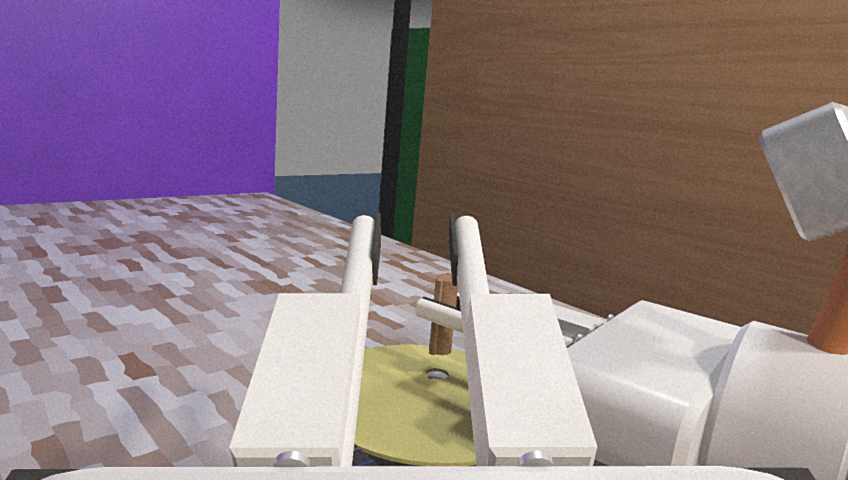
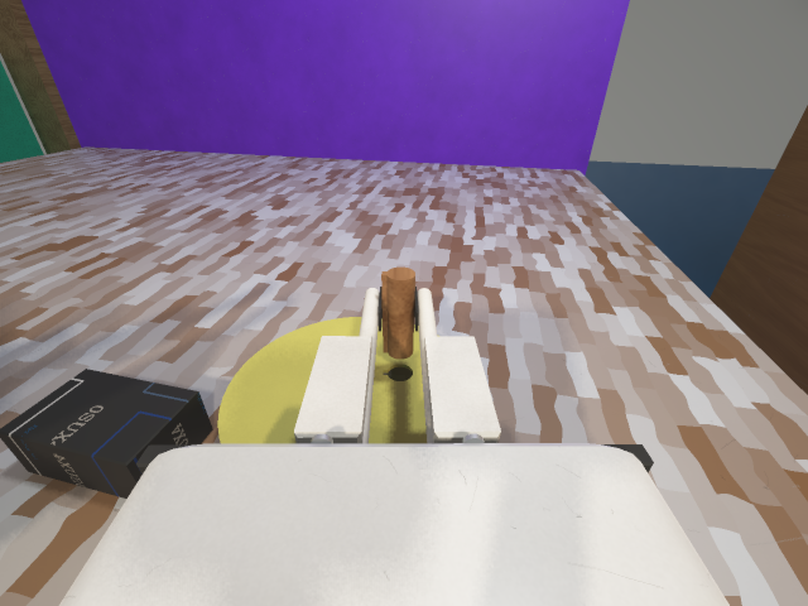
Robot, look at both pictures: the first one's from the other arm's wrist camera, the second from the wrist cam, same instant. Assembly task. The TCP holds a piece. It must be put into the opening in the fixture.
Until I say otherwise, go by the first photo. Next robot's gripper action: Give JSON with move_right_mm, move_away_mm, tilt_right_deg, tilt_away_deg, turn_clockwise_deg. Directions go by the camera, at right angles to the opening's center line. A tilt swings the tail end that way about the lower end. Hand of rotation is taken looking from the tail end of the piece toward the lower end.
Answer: {"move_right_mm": -0.2, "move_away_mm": 0.1, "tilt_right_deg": 0, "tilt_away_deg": 0, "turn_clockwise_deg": 0}
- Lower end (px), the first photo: (439, 350)
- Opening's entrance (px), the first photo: (437, 373)
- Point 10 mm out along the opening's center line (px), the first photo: (439, 355)
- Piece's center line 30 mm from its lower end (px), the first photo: (445, 295)
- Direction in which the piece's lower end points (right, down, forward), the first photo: [-0.09, 0.97, 0.24]
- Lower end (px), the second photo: (400, 350)
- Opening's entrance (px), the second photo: (400, 372)
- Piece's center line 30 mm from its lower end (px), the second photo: (400, 294)
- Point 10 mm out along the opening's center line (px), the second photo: (400, 356)
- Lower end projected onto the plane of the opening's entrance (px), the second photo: (400, 372)
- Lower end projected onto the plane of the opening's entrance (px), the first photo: (437, 373)
